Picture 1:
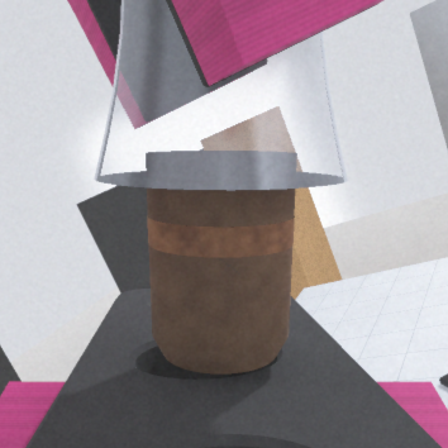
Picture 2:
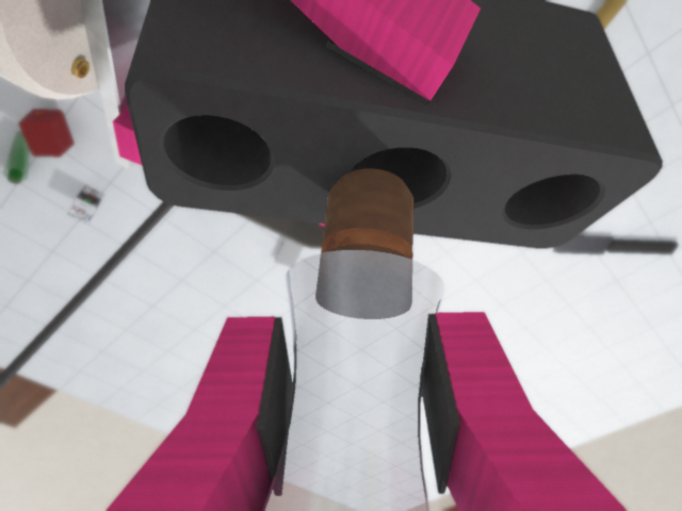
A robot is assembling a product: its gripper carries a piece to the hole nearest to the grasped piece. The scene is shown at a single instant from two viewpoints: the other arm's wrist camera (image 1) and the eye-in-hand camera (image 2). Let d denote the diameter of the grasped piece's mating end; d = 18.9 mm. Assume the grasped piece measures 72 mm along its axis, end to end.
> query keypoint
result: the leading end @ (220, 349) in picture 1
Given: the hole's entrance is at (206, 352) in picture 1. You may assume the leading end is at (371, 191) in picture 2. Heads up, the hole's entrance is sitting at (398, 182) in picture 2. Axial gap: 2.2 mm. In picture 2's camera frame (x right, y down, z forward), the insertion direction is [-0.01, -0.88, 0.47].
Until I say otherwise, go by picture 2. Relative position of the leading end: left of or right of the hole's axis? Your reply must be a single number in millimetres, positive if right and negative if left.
-6.2
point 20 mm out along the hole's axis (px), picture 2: (405, 261)
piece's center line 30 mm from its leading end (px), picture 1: (221, 125)
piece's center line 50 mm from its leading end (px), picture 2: (354, 428)
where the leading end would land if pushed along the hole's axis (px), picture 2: (370, 183)
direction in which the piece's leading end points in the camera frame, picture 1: [0.00, 0.95, 0.31]
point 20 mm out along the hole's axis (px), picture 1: (201, 219)

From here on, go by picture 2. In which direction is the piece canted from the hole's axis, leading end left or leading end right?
right

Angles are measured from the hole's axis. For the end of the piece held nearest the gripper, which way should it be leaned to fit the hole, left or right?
right
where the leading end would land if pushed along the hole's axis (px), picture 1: (220, 364)
